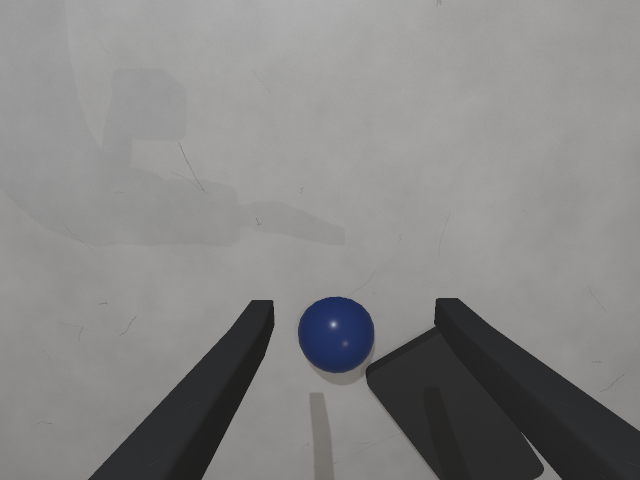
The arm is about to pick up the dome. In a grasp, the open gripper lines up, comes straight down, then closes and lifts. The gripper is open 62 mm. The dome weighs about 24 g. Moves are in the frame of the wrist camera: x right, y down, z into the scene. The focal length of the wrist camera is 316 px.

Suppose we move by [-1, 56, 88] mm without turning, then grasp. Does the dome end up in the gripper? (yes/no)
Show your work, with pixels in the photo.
Open fingertips: [291, 366] and [384, 365]
Their height above the table: 16 mm
Way in: clear.
The fingers overlap it by 9 mm from their tips.
They meet a corner or a slope.
That's too steep for friction to hold.
Answer: no

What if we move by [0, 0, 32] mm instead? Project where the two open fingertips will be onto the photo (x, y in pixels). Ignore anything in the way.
[282, 298] and [410, 296]

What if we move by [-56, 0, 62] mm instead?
[193, 288] and [299, 287]
